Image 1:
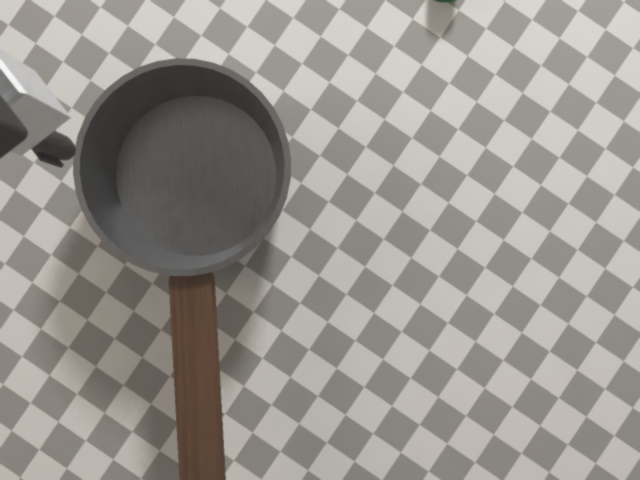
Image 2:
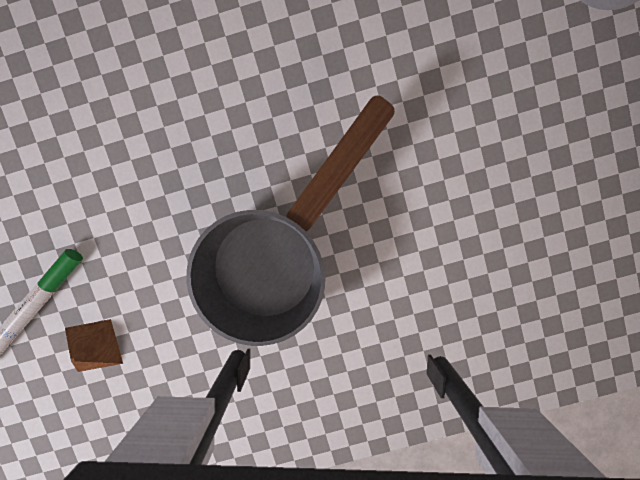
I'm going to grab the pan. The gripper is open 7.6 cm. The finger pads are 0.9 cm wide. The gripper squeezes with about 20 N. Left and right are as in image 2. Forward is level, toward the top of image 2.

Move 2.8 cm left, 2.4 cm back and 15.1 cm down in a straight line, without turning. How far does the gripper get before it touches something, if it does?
All the way
